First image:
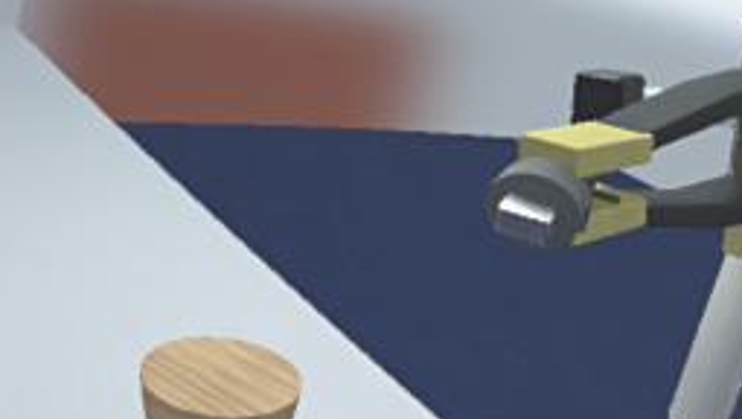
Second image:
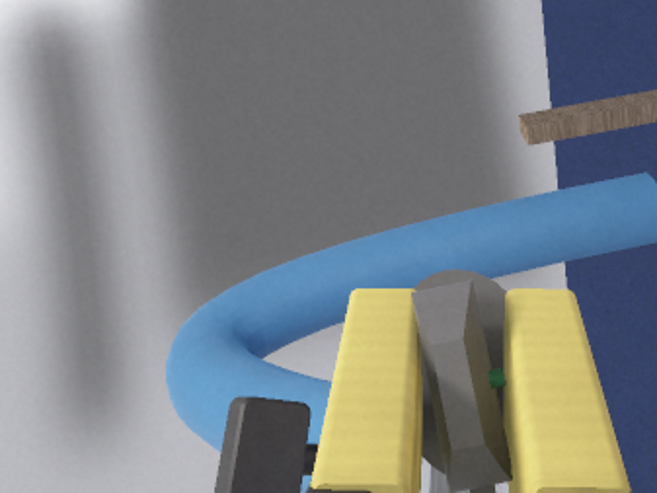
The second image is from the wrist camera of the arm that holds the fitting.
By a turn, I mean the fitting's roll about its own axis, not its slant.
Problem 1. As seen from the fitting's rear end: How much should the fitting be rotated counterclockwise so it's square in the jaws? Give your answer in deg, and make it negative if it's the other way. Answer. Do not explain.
-12
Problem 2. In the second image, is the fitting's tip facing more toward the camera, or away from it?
Away
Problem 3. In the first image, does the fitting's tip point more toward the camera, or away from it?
Toward
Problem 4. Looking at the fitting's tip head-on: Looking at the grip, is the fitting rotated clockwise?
Yes
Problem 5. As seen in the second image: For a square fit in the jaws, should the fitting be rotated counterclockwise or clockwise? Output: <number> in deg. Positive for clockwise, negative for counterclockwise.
12
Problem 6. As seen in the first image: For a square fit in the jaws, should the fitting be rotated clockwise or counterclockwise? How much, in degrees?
Counterclockwise, 12 degrees
